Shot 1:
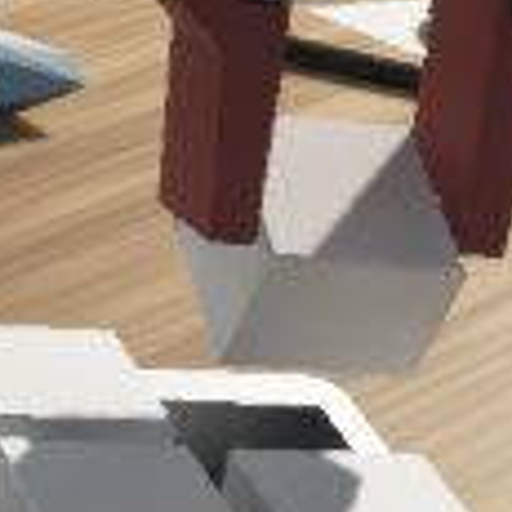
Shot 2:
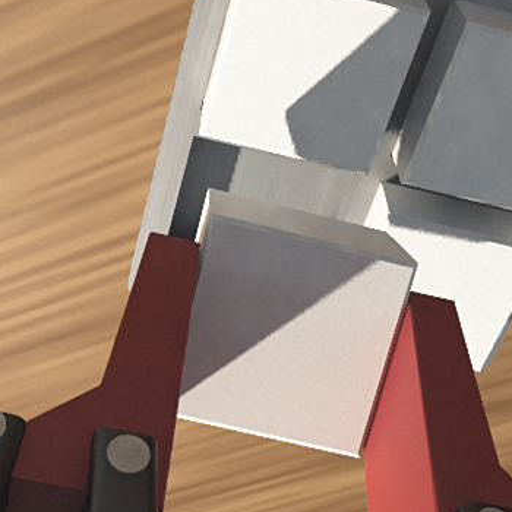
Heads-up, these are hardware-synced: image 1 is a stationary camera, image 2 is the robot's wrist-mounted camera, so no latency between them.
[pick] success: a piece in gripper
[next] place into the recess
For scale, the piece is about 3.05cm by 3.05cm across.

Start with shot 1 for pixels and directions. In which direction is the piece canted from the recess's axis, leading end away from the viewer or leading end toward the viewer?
Away
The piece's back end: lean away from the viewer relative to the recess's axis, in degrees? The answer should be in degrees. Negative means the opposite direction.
-17.6
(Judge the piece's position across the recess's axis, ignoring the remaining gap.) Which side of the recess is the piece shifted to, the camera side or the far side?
The camera side, 4.2 mm.
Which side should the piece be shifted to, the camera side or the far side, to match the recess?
The far side, 4.2 mm.
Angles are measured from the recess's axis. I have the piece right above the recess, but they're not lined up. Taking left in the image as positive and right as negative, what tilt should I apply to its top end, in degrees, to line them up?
10.2°
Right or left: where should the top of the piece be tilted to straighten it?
left
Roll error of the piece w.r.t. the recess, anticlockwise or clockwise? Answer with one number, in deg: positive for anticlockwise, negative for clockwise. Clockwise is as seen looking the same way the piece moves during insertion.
0.0
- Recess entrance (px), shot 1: (262, 449)
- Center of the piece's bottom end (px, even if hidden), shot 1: (288, 299)
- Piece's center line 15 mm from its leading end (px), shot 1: (323, 229)
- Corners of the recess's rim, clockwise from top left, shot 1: (134, 397), (321, 405), (395, 503), (199, 496)
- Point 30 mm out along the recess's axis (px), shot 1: (303, 273)
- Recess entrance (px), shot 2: (252, 223)
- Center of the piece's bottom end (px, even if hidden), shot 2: (274, 295)
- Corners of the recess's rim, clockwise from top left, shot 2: (193, 135), (352, 174), (305, 301), (158, 269)
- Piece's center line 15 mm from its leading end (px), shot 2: (282, 322)
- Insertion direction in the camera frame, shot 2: [0.02, -0.52, 0.86]
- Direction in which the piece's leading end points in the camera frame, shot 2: [-0.04, -0.19, 0.98]
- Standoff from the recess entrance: 27.1 mm
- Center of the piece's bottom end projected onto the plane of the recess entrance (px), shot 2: (271, 213)
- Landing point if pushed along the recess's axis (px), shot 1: (251, 459)
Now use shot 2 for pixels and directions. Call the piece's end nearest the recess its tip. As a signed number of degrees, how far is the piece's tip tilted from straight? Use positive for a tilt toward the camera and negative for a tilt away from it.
-19.9°
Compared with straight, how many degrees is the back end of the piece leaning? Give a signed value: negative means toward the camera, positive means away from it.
-19.9°
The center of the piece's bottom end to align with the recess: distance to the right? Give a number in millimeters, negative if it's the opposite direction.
-3.8
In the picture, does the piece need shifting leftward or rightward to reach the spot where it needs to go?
It needs shifting leftward.
